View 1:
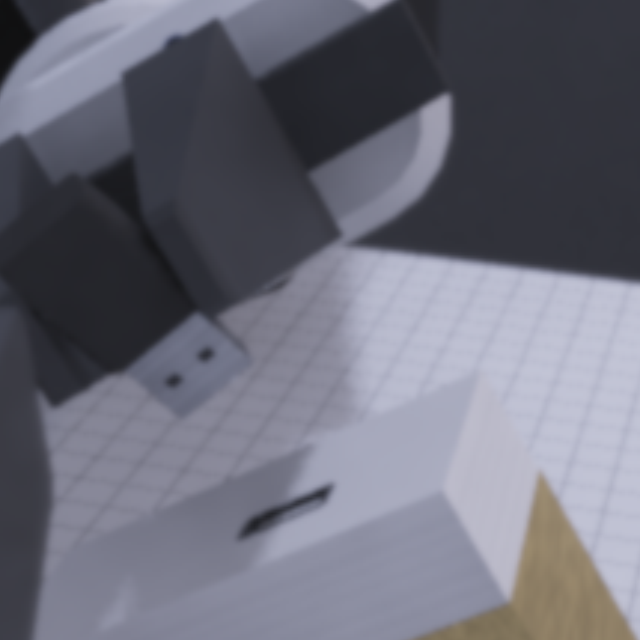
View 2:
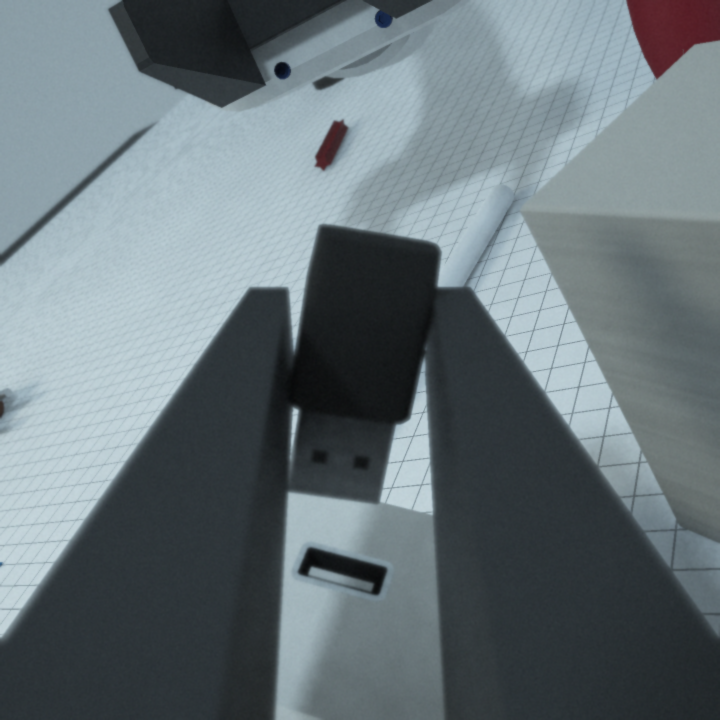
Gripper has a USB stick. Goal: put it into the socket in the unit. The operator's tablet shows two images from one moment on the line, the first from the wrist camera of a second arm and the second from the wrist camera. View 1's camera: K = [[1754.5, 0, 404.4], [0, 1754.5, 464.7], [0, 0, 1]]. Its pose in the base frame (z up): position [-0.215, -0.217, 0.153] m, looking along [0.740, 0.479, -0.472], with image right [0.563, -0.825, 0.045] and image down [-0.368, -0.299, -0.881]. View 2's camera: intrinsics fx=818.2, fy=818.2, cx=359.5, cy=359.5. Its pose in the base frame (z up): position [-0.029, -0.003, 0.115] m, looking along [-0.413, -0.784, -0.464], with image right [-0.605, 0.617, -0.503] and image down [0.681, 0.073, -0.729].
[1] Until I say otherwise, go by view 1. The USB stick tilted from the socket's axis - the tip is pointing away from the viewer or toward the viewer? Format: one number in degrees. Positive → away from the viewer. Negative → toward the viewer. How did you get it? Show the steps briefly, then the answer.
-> If it were straight, the USB stick would be seen about 76° from end-on
It's seen about 56° from end-on
Its tail end leans 76 - 56 = 20° toward the viewer, so its tip points away from the viewer
Final answer: 20
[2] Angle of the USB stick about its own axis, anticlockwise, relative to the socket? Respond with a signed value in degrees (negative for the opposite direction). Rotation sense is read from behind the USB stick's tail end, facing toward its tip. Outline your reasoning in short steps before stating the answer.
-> Across its tip, its midline runs from (179, 412) to (250, 354)
Matched to the socket, that would run from (177, 402) to (252, 363)
So it's rolled about 17° anticlockwise
Final answer: 17
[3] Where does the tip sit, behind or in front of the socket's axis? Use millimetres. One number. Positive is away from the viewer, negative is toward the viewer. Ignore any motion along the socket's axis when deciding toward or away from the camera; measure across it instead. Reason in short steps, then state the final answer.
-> View 1: tip at (214, 383), socket at (285, 512)
View 2: tip at (333, 490), socket at (342, 570)
Let g be the gap along the axis, d the offset away from view 1's camera, and s the offset to the right in view 1
s ≈ 1.0 mm
In view 1 it looks 18.7 mm out along the axis: 0.95 g + 0.32 d = 18.7
In view 2 it looks 10.1 mm out along the axis: 0.54 g - 0.83 d - 0.11 s = 10.1
Solving: g = 19.5 mm, d = 0.4 mm
Final answer: 0.4
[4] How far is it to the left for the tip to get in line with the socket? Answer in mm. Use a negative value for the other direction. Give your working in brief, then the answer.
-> Tip at (214, 383), socket at (285, 512)
Gap along the axis ≈ 19.6 mm
Pushed straight in, it lands at (291, 506)
Its miss has a component of 7.9 px to the right
Scale that way ≈ 7.64 px/mm
Offset = 7.9 / 7.64 = 1.0 mm
Final answer: 1.0
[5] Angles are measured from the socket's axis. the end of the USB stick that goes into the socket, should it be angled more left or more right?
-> left
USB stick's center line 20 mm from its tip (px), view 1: (111, 290)
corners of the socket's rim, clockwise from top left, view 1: (250, 519), (330, 486), (321, 504), (241, 538)
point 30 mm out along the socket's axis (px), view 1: (165, 320)
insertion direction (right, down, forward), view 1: [0.48, 0.81, 0.33]
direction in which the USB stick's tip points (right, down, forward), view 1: [0.55, 0.53, 0.64]
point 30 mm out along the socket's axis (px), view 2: (339, 432)
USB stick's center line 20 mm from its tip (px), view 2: (359, 346)
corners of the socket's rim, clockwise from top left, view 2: (308, 546), (388, 567), (379, 596), (296, 574)
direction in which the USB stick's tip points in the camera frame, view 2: [-0.17, 0.92, 0.34]
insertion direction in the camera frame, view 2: [0.00, 0.73, 0.68]
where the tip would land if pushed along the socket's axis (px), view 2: (336, 574)
